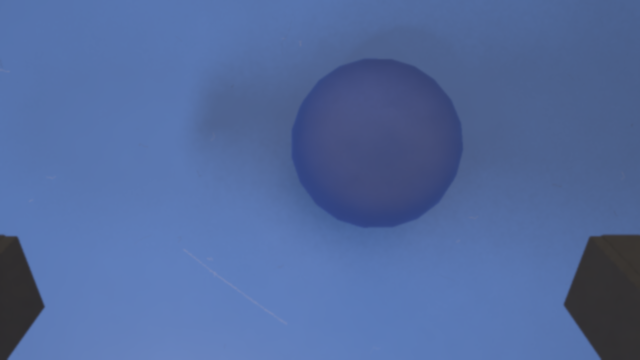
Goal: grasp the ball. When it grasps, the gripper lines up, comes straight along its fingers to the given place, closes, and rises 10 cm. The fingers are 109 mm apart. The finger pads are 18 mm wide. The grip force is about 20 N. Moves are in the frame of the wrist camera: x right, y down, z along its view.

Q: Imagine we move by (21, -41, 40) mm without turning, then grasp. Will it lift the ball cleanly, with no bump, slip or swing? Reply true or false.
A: true
